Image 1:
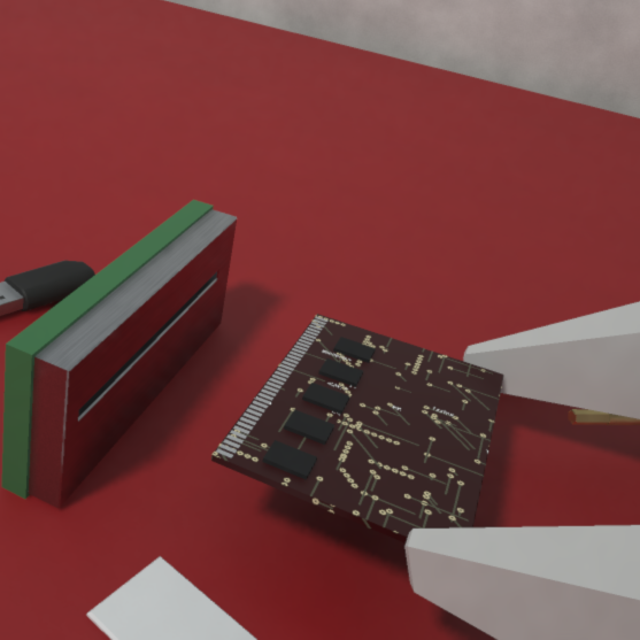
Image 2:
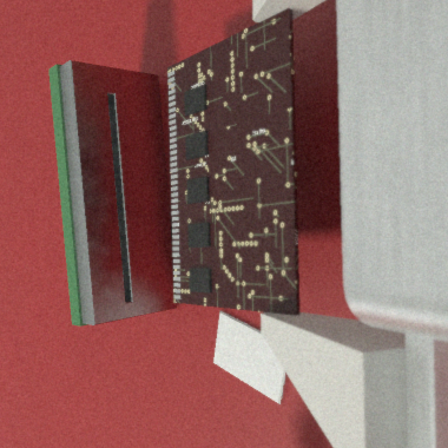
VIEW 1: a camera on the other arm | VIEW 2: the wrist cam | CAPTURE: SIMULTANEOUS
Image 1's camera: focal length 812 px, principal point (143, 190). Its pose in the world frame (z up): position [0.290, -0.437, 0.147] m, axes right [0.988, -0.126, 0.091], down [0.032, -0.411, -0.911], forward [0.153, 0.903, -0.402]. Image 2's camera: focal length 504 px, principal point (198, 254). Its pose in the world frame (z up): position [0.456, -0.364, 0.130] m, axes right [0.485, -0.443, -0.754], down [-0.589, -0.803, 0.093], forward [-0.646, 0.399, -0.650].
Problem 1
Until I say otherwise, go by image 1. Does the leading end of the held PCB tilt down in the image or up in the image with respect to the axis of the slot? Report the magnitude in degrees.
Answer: Down, 0.7 degrees
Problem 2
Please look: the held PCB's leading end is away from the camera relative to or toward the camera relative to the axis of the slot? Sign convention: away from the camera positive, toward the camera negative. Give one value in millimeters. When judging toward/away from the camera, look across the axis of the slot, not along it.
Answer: 2
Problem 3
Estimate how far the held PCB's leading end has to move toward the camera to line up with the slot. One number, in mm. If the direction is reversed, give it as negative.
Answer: 2
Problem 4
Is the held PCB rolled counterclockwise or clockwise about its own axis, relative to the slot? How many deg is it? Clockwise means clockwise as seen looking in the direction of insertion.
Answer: Clockwise, 3.8 degrees
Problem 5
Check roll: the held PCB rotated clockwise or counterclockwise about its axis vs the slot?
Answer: Clockwise
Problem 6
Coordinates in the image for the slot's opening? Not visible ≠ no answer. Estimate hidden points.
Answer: (159, 334)
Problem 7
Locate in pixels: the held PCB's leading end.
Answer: (272, 375)
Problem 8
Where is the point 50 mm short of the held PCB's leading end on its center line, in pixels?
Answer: (477, 450)
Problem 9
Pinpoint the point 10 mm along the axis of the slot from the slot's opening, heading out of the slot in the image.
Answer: (192, 346)
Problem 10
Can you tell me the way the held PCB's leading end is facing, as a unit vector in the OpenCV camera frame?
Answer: [-0.88, -0.25, 0.41]
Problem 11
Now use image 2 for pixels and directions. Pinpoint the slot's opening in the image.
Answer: (120, 199)
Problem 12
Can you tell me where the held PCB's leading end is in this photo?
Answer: (172, 185)
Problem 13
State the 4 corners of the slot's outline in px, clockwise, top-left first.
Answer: (108, 95), (114, 96), (131, 299), (126, 300)
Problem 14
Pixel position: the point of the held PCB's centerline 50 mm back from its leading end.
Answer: (287, 163)
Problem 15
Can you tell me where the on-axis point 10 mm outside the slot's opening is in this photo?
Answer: (134, 196)
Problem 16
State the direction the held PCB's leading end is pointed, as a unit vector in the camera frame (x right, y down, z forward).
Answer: [-0.64, 0.01, 0.77]
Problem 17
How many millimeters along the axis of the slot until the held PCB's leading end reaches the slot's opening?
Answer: 32 mm
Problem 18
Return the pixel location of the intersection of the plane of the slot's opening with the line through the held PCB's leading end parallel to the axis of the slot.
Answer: (121, 195)
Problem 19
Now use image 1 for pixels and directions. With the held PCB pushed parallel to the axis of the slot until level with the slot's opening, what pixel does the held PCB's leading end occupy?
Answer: (161, 333)
